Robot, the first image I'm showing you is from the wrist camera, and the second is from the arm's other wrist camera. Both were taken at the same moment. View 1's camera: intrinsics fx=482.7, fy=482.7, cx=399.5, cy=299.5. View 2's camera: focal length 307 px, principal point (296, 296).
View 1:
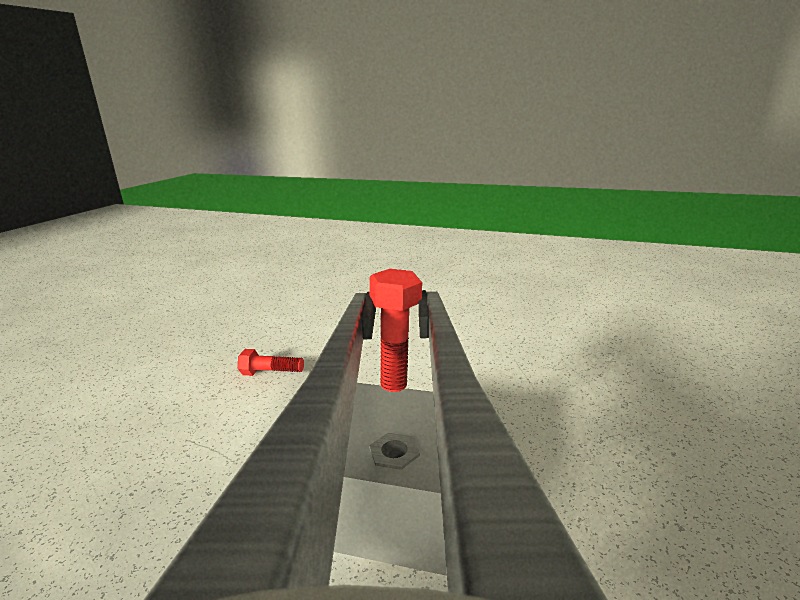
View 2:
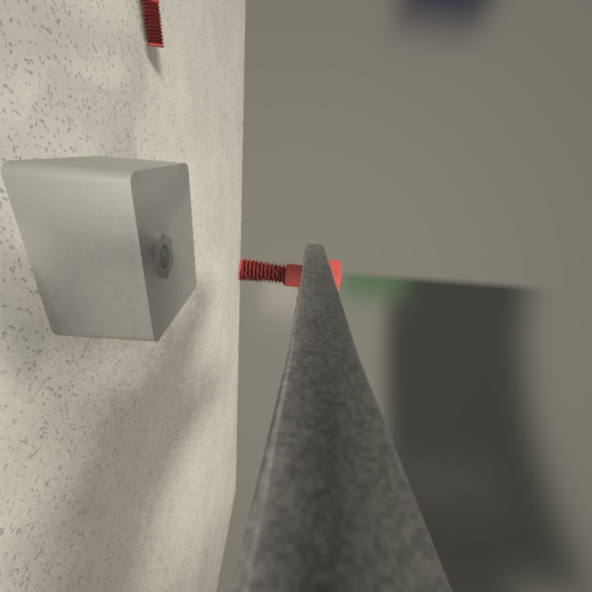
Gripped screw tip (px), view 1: (393, 384)
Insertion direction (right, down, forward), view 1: [0.03, 0.92, 0.40]
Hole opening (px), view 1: (394, 448)
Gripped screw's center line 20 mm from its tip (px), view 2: (298, 276)
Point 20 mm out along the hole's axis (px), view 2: (223, 261)
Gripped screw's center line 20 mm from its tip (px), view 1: (394, 323)
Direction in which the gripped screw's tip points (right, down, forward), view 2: [-0.99, -0.11, -0.06]
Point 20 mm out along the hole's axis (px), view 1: (391, 396)
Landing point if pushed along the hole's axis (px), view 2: (162, 263)
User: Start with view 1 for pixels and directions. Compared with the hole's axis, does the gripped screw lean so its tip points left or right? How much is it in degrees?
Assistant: 3° left
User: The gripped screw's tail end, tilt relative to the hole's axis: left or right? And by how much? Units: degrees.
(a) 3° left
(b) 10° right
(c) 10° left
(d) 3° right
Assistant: d
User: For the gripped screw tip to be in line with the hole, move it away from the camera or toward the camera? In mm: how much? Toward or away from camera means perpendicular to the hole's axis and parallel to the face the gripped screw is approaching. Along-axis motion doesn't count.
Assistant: 3.0 mm away
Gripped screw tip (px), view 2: (239, 269)
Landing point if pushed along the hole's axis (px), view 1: (396, 455)
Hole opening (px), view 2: (164, 256)
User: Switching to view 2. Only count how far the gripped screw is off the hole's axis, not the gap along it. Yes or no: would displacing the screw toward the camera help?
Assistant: No
